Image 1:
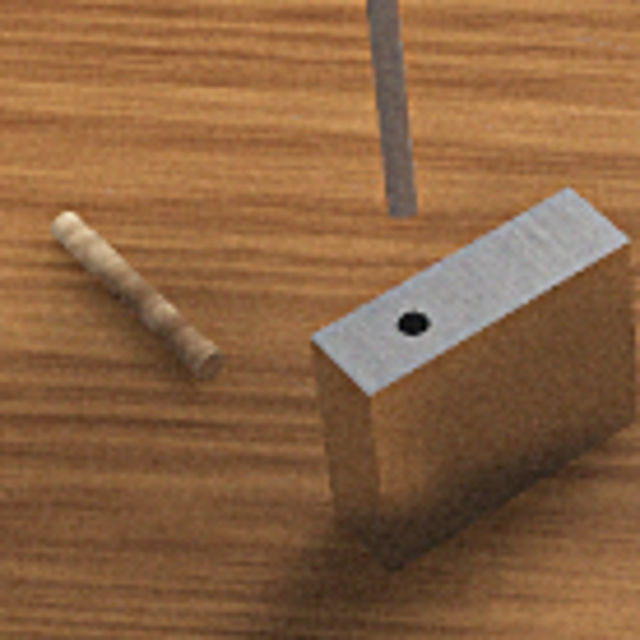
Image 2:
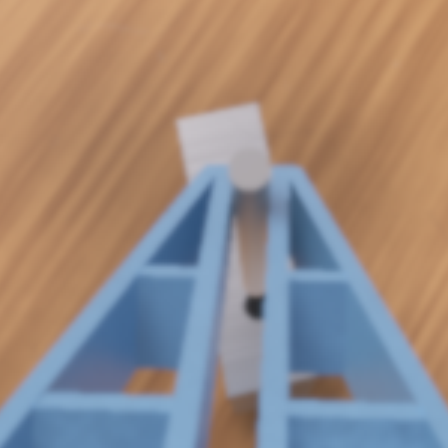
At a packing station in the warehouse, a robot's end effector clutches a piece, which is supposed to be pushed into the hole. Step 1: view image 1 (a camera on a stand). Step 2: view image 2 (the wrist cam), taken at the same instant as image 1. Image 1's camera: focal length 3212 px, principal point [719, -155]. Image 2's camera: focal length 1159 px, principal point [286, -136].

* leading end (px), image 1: [402, 208]
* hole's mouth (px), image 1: [413, 323]
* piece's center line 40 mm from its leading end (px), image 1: [382, 4]
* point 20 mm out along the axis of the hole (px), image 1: [404, 231]
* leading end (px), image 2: [256, 280]
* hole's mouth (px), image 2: [257, 305]
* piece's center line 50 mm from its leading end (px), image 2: [251, 209]
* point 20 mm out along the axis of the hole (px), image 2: [256, 286]
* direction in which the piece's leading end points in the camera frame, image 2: [-0.01, 0.49, 0.87]
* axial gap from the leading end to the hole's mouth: 24.6 mm
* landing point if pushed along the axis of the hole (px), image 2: [257, 304]
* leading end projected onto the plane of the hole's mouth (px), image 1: [414, 323]
